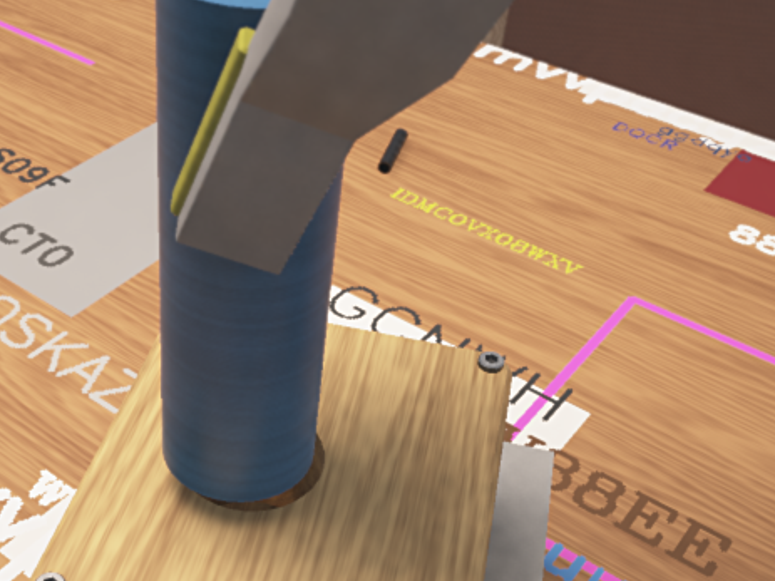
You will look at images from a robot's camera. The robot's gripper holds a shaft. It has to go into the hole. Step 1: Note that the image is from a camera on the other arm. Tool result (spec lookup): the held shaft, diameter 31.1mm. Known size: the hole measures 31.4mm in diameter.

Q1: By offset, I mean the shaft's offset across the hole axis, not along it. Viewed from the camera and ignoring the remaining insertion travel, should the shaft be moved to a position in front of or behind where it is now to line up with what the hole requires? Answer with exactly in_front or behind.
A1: behind
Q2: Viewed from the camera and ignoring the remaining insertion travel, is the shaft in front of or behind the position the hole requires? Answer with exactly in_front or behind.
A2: in_front
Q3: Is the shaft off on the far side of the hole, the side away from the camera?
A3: No
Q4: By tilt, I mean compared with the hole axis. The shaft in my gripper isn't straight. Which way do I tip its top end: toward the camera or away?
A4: Toward the camera.
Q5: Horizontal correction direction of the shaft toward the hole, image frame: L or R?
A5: R
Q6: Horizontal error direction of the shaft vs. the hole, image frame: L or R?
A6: L
